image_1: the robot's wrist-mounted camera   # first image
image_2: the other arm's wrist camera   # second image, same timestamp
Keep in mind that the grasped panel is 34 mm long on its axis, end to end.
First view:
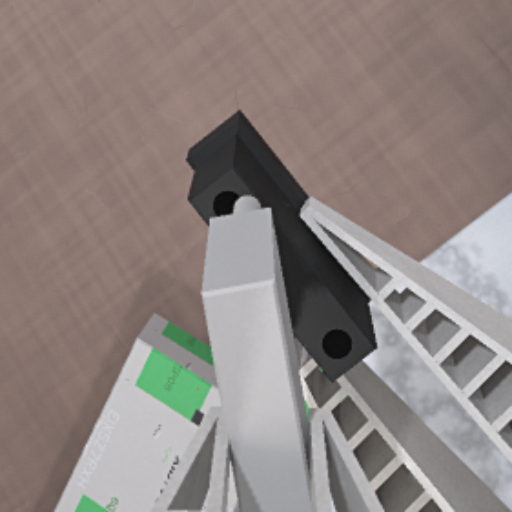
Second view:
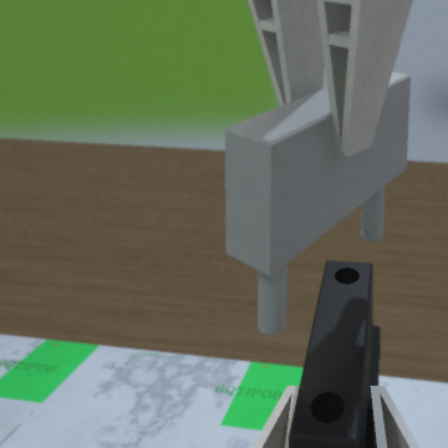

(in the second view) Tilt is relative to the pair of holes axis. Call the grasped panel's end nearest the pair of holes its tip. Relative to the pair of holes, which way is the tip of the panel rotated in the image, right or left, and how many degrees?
Left, 2 degrees
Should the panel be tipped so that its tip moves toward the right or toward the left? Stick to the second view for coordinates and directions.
Its tip should move toward the right.
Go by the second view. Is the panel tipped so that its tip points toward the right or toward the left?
Its tip points toward the left.
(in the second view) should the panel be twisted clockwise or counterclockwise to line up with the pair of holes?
counterclockwise
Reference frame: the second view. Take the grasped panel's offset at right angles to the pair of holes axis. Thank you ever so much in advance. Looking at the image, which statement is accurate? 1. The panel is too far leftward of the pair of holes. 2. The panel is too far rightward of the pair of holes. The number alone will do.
1
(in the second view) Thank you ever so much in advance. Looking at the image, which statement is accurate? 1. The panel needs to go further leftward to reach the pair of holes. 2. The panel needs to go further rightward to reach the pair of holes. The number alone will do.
2
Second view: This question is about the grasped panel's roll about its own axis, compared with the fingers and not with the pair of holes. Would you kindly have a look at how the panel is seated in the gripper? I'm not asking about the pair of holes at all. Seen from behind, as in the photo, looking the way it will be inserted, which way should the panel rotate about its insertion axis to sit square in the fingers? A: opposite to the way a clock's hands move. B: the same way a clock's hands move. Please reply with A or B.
B
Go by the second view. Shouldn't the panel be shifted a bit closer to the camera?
Yes
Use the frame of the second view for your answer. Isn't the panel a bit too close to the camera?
No
